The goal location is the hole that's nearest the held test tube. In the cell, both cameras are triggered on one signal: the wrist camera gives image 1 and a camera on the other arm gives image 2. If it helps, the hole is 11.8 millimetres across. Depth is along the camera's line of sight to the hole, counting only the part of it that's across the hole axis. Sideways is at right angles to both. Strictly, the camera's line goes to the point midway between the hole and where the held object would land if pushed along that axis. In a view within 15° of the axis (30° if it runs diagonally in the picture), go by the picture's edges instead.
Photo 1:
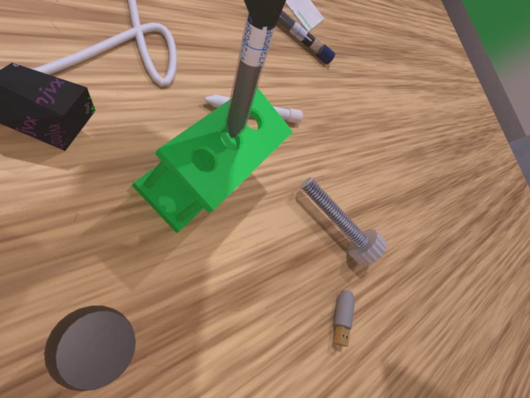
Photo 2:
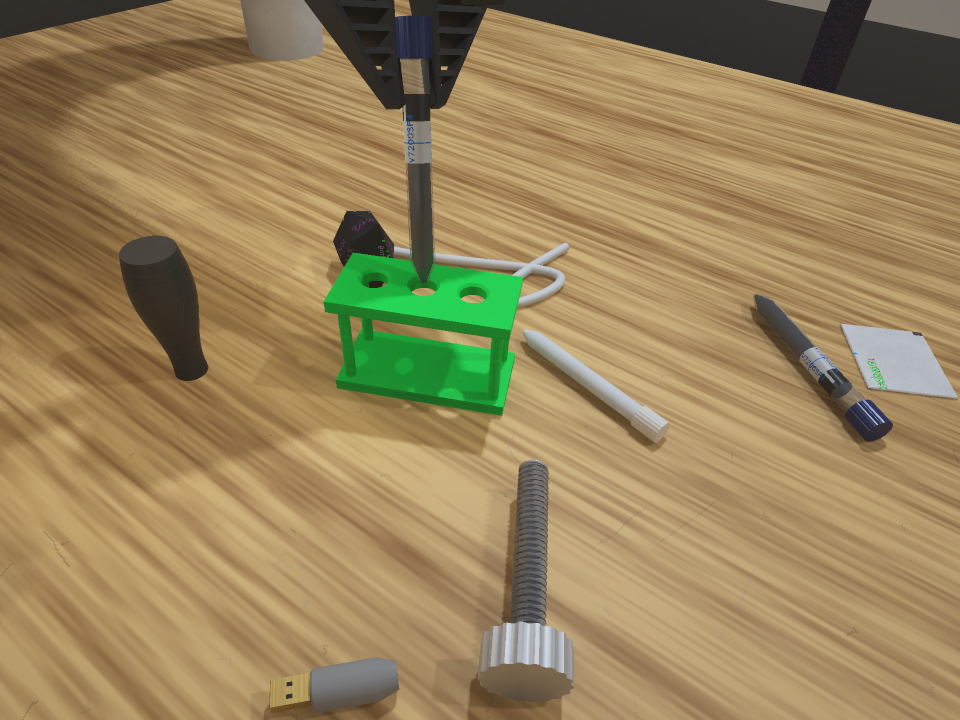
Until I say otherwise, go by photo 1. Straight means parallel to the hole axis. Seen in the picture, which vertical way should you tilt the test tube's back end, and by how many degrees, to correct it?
Down, 20°
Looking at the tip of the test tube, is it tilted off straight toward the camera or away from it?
Away
